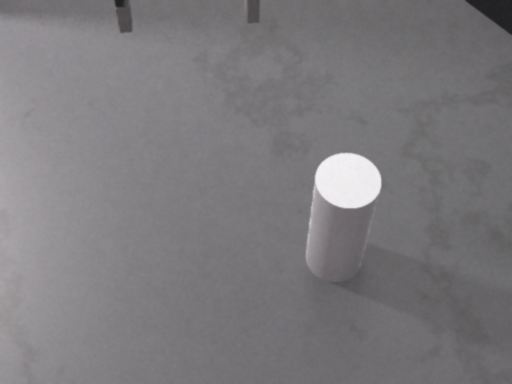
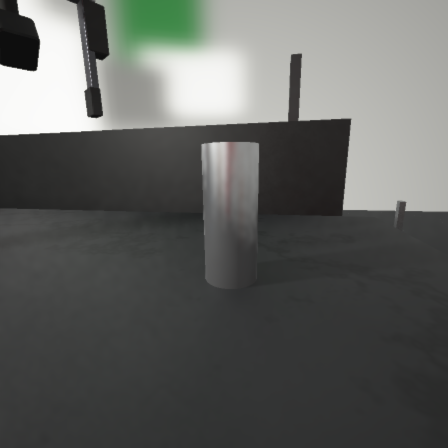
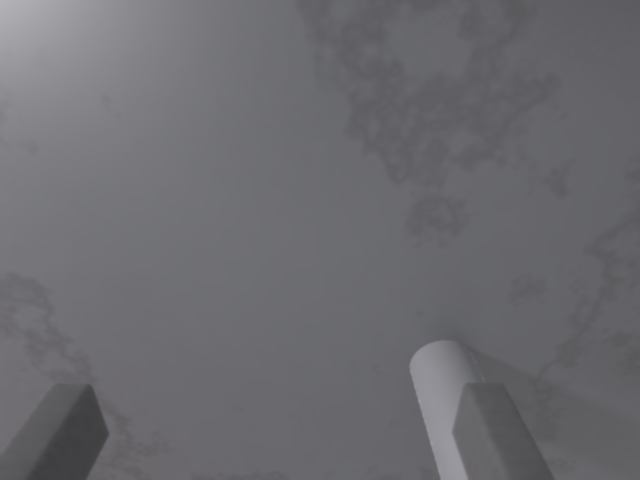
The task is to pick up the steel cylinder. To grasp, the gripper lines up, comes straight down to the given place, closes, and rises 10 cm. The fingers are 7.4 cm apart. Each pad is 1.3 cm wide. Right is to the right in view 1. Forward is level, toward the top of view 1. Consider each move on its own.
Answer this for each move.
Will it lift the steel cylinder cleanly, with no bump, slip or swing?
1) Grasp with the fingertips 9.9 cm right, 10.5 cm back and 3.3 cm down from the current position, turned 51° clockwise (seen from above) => Yes
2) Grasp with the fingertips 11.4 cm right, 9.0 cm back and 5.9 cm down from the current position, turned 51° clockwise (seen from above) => No
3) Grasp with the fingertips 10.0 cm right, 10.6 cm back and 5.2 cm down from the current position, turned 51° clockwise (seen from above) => Yes
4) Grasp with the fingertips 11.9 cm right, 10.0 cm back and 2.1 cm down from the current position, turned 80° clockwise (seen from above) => No
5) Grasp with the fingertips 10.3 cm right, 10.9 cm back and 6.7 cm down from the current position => Yes
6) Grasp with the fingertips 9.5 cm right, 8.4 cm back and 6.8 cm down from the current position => No
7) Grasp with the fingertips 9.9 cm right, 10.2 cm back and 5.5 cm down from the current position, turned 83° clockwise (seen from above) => Yes
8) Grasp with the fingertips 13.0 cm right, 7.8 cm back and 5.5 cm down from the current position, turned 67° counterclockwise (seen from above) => No
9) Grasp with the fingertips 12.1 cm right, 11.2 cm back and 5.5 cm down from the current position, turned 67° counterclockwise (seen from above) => No
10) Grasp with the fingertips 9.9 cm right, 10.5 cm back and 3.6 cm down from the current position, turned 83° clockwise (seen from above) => Yes
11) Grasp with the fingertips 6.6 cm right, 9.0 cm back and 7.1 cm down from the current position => No
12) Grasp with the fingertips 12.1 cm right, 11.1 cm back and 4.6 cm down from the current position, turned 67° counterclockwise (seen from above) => No
